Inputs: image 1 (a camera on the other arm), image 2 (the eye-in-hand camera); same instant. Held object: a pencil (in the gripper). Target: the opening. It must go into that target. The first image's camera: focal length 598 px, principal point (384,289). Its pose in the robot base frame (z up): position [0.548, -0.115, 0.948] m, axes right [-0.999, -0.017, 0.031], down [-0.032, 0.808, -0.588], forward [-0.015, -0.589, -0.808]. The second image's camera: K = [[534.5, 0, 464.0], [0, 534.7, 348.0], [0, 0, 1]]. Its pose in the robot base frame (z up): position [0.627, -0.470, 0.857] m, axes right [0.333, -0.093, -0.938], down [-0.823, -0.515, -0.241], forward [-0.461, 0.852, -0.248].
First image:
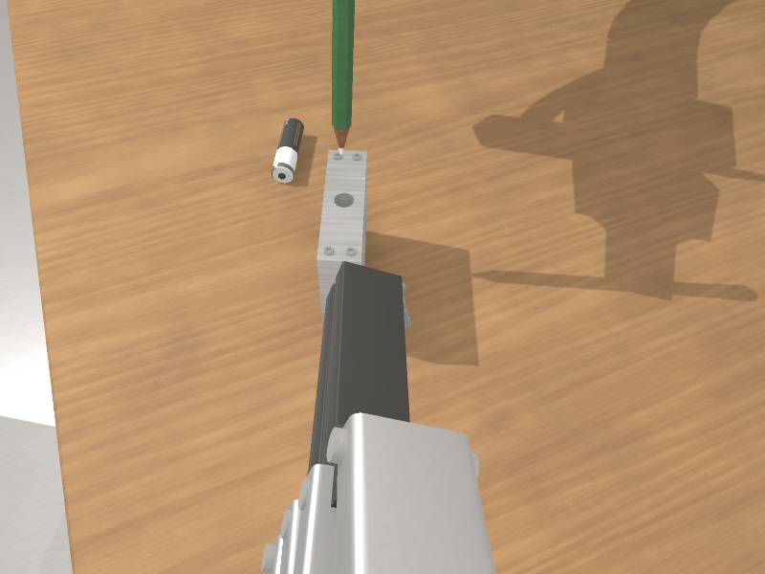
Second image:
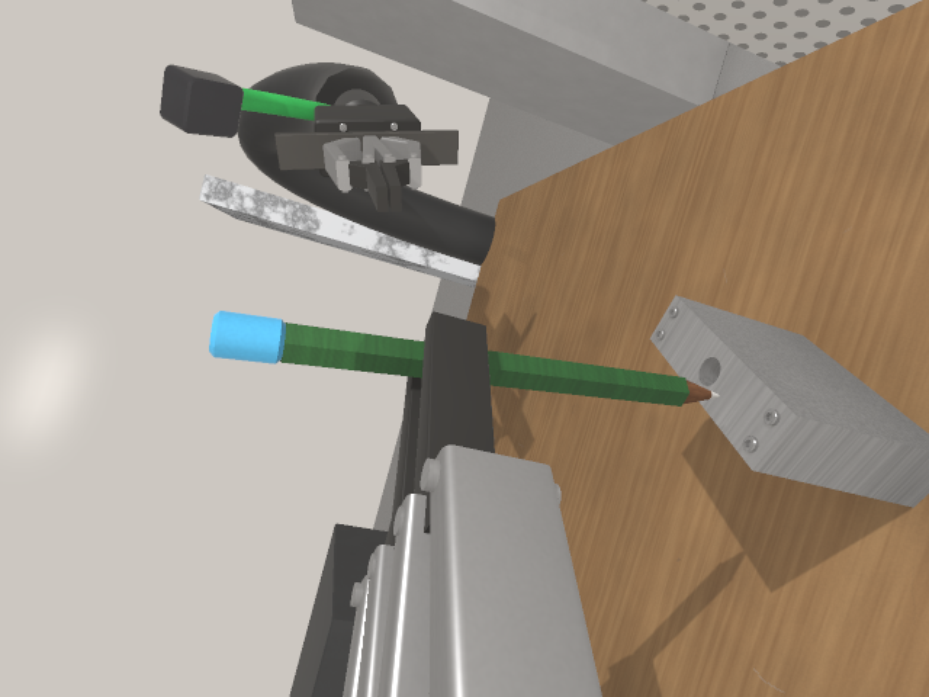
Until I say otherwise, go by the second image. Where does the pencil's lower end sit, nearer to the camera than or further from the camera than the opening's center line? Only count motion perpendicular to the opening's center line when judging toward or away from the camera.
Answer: Nearer

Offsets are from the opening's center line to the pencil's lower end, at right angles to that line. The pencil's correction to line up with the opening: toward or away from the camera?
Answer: Away

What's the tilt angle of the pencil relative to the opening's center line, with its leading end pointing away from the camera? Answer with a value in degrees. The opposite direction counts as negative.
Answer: +8

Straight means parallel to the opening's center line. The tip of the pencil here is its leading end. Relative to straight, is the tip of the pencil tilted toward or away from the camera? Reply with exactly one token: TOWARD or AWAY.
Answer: AWAY

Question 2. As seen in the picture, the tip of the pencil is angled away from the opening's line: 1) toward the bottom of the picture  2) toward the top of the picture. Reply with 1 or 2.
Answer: 2

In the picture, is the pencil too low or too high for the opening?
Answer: It's too low in the picture.
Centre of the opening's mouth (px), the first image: (344,200)
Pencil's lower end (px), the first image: (341,153)
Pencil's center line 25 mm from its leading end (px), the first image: (341,108)
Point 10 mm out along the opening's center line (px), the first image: (343,185)
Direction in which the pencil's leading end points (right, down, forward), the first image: [-0.06, 0.72, 0.69]
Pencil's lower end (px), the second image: (717,396)
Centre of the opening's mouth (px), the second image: (709,371)
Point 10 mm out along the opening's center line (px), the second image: (684,364)
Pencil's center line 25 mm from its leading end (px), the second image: (651,387)
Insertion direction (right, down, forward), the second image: [0.94, 0.24, 0.25]
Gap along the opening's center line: 11 mm
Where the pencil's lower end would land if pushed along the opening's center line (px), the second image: (748,404)
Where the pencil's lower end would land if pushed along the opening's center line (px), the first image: (341,170)

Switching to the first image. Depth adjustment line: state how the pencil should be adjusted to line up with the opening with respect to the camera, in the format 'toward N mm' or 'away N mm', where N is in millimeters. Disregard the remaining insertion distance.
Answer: toward 22 mm

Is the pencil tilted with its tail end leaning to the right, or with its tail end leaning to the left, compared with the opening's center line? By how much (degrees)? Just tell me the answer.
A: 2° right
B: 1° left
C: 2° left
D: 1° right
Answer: A

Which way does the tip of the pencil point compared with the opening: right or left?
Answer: Left
